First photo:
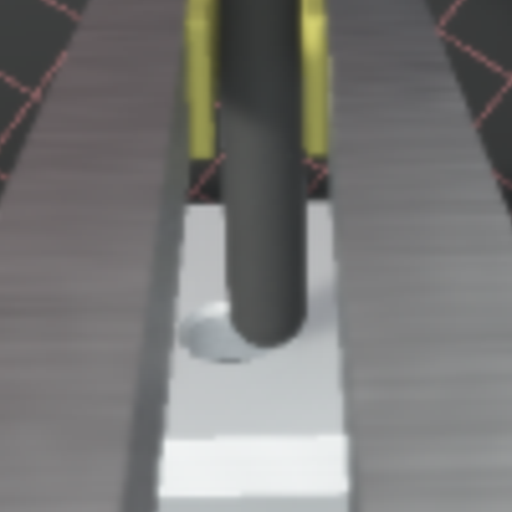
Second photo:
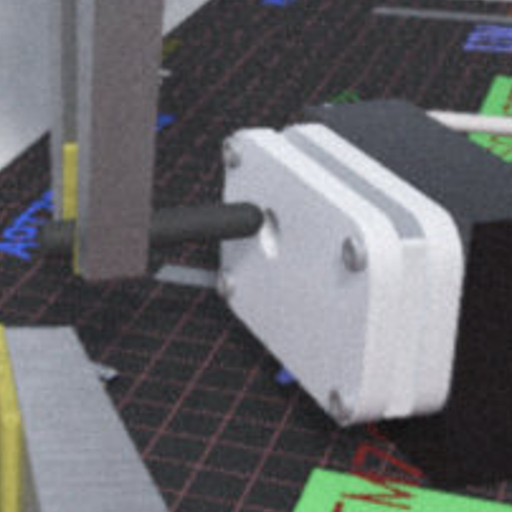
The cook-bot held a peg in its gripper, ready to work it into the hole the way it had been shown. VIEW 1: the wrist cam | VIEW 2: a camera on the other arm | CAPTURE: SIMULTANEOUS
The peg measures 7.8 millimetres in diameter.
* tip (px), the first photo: (268, 340)
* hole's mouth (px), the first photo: (230, 331)
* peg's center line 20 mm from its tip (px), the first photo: (263, 157)
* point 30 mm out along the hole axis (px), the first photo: (220, 52)
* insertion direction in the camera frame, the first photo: [0.02, 0.94, 0.33]
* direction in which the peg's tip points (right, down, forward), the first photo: [0.02, 0.94, 0.33]
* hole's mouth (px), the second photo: (270, 233)
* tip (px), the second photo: (262, 218)
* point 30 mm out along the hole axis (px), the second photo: (131, 247)
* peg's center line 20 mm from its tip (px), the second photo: (171, 227)
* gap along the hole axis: 0.1 mm
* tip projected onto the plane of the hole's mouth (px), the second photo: (263, 218)
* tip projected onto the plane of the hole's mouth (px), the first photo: (268, 342)
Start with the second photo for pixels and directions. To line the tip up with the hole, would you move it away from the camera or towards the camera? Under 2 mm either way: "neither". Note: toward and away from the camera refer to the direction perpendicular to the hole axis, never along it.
towards
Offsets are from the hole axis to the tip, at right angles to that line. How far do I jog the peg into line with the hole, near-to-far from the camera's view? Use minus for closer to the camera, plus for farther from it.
-2.7 mm
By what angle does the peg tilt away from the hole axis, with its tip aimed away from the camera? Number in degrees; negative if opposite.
0
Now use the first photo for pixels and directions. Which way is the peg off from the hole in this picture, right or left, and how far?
Right, 3.7 mm
